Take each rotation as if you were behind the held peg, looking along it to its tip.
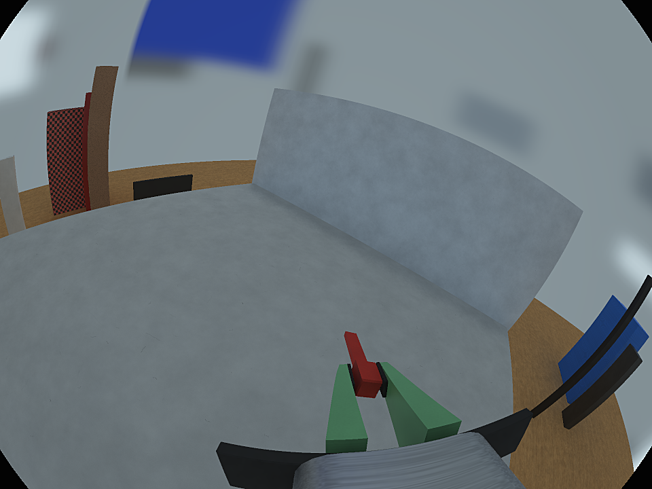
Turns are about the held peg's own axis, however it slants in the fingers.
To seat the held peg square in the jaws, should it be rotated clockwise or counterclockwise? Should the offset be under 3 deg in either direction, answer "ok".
Counterclockwise
